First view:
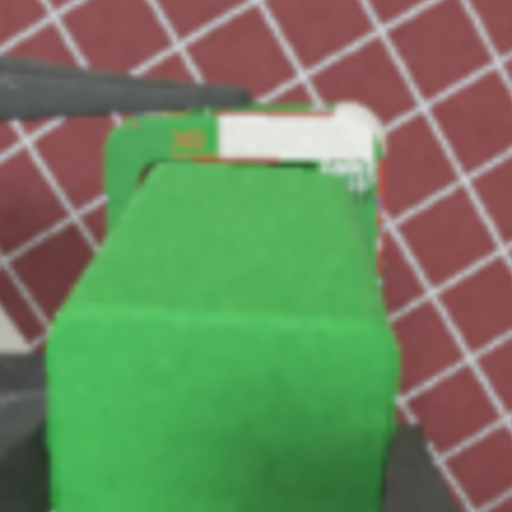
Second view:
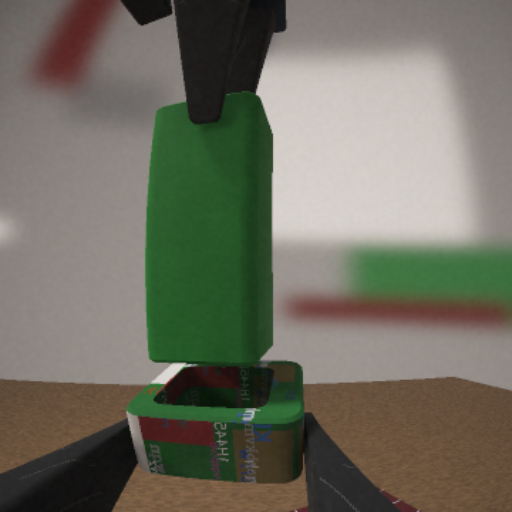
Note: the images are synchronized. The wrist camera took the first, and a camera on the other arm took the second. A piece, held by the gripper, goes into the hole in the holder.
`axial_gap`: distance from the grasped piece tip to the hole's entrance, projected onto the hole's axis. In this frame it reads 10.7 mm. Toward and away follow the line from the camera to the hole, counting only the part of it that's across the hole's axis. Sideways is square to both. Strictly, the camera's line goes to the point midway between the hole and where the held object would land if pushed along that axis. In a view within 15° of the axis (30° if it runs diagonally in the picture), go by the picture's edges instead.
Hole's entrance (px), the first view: [233, 254]
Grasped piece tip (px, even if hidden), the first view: [243, 262]
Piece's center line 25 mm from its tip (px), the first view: [239, 301]
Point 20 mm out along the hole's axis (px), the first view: [219, 282]
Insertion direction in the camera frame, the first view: [-0.03, -0.20, 0.98]
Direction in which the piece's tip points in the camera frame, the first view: [-0.13, -0.20, 0.97]
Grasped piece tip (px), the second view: [215, 353]
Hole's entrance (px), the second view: [218, 383]
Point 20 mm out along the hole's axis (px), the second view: [215, 331]
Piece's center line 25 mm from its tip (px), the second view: [213, 285]
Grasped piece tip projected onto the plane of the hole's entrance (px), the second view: [217, 380]
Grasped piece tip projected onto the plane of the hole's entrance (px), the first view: [250, 248]
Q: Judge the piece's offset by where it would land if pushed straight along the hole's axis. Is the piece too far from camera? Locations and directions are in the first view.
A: No
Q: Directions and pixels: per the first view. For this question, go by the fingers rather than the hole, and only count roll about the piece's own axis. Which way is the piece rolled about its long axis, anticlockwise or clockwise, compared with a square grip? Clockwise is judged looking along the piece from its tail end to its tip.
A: Clockwise
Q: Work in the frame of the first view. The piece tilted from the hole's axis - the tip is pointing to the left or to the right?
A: Left
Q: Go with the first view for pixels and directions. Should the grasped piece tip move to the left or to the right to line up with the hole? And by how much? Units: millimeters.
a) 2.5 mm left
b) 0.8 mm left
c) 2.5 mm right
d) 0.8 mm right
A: a
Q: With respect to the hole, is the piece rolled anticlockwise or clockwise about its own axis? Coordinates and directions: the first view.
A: Clockwise
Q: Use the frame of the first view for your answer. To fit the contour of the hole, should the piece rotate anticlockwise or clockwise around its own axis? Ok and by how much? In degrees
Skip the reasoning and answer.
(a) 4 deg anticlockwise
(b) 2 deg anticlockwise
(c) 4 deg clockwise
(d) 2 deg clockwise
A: a
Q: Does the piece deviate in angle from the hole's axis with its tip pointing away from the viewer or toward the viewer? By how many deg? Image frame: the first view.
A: 3 deg away
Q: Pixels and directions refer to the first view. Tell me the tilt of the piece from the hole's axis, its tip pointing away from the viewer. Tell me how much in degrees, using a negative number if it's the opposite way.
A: 3
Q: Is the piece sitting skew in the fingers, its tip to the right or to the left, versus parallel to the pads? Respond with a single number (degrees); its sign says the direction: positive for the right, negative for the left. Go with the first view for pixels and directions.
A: -7
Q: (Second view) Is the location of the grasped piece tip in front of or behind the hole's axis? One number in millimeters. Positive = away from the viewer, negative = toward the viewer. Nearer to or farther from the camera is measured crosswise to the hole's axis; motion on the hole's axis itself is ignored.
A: 3.7
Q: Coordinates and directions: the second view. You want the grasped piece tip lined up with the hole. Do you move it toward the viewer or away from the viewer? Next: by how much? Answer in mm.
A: 3.7 mm toward
